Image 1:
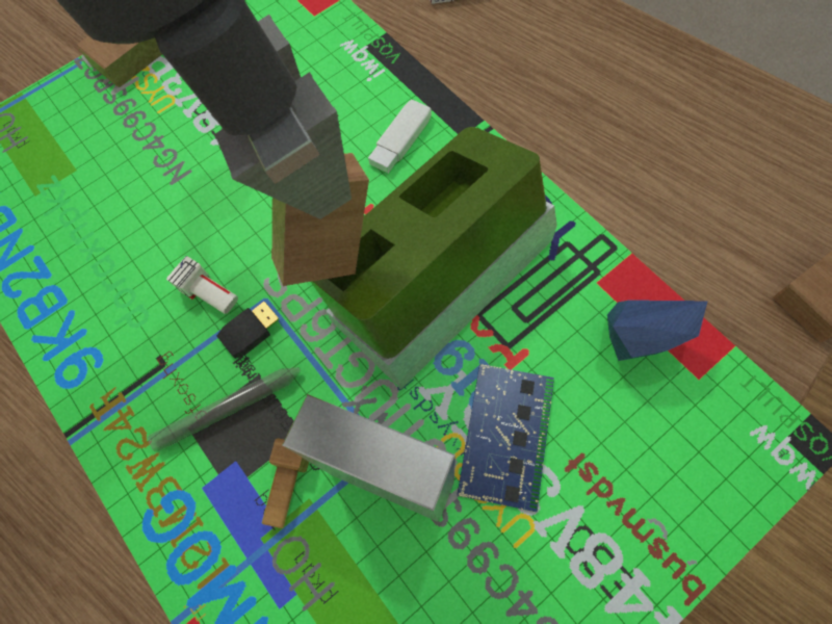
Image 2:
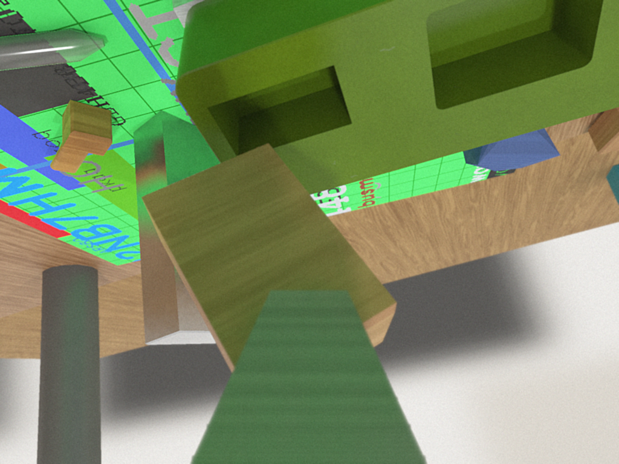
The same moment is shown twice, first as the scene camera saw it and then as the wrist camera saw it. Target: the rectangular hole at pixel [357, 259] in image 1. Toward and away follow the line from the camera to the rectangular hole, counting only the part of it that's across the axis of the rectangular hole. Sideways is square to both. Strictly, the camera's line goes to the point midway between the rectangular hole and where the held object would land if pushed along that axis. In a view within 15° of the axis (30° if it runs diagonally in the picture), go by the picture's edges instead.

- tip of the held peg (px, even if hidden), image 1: [313, 268]
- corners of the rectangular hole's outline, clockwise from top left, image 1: [320, 273], [371, 228], [395, 245], [343, 291]
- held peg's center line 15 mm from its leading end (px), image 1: [315, 243]
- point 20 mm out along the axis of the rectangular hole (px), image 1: [342, 232]
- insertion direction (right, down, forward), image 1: [0.28, 0.56, 0.78]
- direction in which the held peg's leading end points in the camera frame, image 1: [-0.18, 0.67, 0.72]
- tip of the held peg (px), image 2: [211, 189]
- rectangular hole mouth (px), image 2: [282, 116]
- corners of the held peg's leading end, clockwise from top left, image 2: [145, 194], [262, 145], [265, 185], [162, 233]
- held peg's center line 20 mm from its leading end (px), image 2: [248, 245]
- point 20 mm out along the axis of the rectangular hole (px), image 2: [286, 167]
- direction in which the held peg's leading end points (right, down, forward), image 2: [-0.54, -0.70, 0.47]
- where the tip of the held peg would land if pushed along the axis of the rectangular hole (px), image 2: [214, 145]
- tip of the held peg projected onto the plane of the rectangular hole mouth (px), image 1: [328, 290]

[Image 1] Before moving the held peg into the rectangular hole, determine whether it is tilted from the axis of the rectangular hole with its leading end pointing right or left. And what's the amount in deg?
27° left

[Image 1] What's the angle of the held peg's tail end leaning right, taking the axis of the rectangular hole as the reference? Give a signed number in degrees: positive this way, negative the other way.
+27

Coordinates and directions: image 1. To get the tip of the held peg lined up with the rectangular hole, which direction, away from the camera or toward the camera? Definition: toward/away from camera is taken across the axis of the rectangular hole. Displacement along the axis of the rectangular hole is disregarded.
away

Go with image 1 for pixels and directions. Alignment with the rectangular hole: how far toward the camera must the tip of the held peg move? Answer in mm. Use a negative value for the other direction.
-7.8

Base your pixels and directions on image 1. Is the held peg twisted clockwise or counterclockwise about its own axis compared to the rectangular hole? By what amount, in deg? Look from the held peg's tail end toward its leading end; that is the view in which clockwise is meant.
18° clockwise

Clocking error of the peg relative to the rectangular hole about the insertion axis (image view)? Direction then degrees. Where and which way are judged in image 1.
CW 18 deg

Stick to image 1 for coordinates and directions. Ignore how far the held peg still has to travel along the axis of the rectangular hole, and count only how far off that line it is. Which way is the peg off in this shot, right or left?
It's off to the left.
